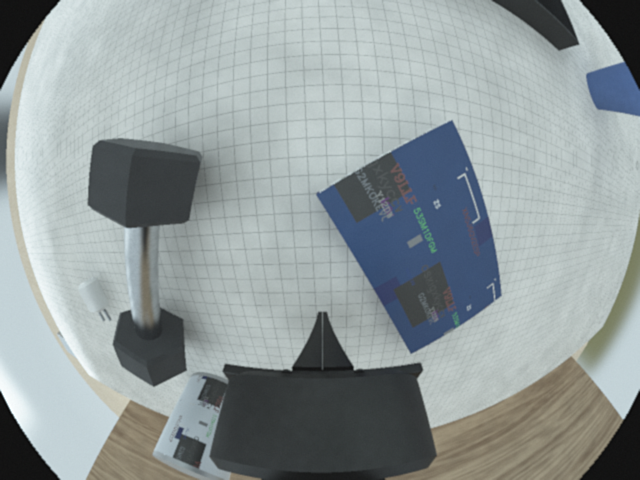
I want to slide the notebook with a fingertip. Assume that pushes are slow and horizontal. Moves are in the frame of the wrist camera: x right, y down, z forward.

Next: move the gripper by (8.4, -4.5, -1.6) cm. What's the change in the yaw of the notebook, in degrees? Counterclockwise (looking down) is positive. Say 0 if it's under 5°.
0

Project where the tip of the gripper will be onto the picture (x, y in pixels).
(448, 248)

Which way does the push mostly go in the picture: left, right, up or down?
right
